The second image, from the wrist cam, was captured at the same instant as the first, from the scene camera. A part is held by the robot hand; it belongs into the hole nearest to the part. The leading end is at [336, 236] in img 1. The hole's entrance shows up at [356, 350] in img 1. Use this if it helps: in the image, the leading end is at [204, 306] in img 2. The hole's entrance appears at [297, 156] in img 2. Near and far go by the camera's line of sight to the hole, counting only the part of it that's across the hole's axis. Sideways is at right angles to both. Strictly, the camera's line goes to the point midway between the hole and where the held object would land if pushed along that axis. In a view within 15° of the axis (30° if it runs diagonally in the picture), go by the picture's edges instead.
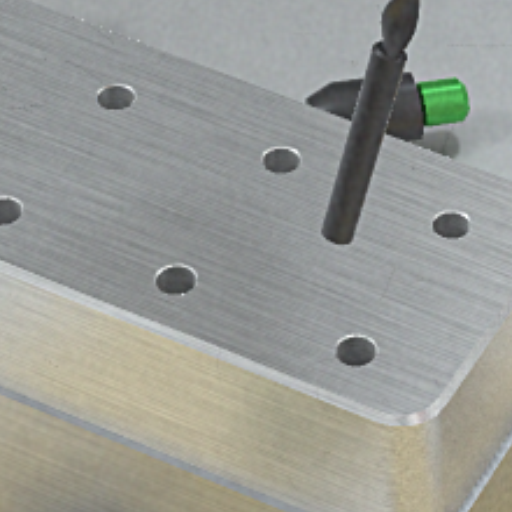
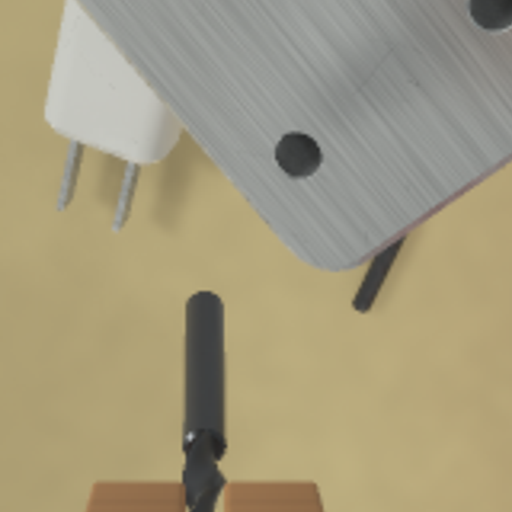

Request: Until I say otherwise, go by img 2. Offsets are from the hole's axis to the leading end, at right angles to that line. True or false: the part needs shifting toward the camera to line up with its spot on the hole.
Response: True
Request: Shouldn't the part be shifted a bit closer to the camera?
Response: Yes
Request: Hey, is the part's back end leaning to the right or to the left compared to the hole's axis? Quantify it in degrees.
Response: right, 14 degrees
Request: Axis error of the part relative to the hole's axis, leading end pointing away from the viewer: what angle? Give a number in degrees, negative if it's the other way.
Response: 9
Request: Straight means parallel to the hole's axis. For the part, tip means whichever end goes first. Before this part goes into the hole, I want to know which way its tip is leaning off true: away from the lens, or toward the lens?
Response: Away from the lens
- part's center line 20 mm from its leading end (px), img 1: [373, 109]
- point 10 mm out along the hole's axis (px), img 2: [275, 192]
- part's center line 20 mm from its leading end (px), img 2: [204, 402]
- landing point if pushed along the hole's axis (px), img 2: [273, 196]
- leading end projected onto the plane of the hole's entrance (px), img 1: [348, 382]
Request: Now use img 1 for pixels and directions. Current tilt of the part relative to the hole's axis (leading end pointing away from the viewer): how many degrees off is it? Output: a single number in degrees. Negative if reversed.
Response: -6
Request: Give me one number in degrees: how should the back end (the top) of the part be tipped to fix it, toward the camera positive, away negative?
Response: +6°
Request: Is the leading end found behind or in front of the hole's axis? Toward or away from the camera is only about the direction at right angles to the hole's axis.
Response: in front
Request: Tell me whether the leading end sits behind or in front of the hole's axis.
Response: in front
